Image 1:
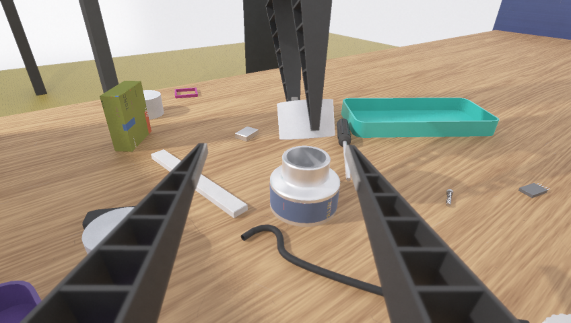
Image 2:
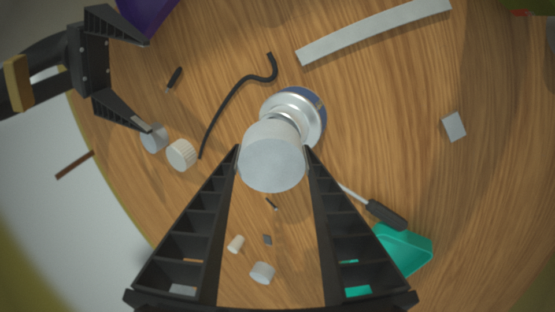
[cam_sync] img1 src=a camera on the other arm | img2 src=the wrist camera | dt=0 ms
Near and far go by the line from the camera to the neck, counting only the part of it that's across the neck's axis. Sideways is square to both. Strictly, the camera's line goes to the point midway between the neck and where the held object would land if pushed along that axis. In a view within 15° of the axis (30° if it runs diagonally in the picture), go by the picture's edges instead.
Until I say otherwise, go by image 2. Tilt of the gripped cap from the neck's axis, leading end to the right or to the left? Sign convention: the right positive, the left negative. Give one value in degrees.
-21
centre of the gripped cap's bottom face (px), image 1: [307, 137]
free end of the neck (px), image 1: [306, 156]
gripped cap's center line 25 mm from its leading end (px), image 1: [305, 106]
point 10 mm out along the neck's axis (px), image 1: [306, 145]
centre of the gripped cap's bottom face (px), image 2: [271, 145]
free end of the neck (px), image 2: [278, 135]
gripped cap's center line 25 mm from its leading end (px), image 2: [271, 164]
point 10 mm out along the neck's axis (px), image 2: [273, 140]
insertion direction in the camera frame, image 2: [0.41, -0.49, 0.77]
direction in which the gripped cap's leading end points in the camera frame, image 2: [-0.02, -0.56, 0.83]
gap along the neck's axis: 17 mm
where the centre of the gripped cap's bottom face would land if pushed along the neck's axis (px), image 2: [280, 136]
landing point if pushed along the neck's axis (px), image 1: [306, 155]
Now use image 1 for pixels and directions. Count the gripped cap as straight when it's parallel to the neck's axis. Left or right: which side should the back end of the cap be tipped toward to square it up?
Right
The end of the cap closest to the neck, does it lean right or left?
It leans right.
